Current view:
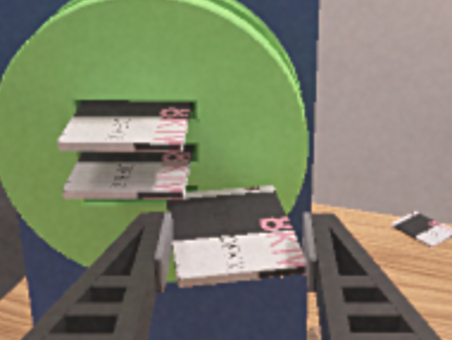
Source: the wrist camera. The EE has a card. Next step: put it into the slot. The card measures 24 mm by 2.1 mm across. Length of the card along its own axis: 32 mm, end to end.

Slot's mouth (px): [140, 195]
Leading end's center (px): [220, 193]
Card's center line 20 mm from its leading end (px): [233, 241]
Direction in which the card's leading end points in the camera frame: [-0.19, -0.37, 0.91]
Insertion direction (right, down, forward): [-0.01, -0.37, 0.93]
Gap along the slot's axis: 0.4 cm
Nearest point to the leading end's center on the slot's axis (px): [137, 204]
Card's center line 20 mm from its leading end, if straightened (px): [215, 241]
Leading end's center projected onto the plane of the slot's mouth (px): [221, 184]

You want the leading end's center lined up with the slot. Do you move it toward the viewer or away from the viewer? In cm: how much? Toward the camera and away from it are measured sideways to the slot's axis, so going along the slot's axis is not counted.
Away, 0.7 cm

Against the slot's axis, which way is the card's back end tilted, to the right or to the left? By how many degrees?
Right, 10.1 deg

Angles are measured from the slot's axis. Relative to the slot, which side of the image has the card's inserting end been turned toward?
Left

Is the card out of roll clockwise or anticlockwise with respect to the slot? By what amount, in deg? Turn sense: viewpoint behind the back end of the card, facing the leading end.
0.0 deg
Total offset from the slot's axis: 1.9 cm
